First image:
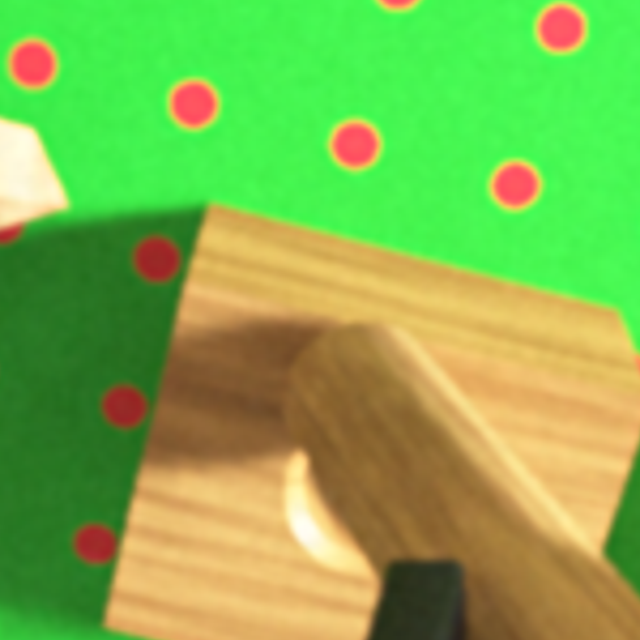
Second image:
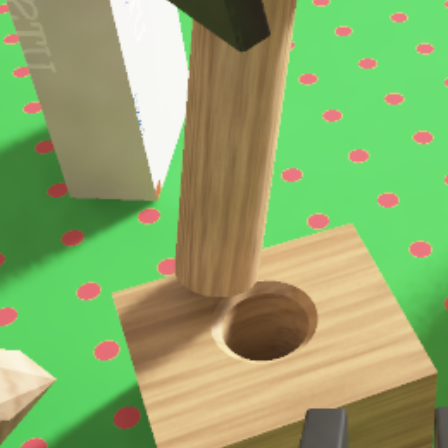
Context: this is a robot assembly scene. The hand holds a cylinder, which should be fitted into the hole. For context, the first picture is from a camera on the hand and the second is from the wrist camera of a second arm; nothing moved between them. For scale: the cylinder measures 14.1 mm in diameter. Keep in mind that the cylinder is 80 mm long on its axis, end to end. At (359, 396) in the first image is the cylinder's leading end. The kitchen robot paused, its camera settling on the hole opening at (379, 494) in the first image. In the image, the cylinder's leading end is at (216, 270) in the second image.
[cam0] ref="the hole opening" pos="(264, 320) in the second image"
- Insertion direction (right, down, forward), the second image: [0.01, 0.69, 0.72]
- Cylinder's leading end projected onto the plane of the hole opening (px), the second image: (219, 284)
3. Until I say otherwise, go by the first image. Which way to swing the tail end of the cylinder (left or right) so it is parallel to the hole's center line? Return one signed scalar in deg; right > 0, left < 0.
-15
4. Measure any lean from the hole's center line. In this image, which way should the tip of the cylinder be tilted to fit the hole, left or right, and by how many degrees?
Right, 15 degrees
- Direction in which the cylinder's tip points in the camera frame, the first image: [-0.36, -0.28, 0.89]
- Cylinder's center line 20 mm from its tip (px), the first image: (422, 482)
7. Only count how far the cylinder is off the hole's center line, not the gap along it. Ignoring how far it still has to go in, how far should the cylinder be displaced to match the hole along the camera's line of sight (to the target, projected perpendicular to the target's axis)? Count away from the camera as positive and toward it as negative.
+11 mm
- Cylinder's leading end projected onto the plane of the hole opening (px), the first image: (360, 381)
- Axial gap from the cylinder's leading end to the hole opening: 4 mm
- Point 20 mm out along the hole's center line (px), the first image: (381, 596)
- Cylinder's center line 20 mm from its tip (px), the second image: (227, 171)
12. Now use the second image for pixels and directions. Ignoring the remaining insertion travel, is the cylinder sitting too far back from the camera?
Yes.
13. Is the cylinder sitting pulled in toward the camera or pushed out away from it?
Pushed out away from the camera, 10 mm.
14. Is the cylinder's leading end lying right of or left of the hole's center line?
Left
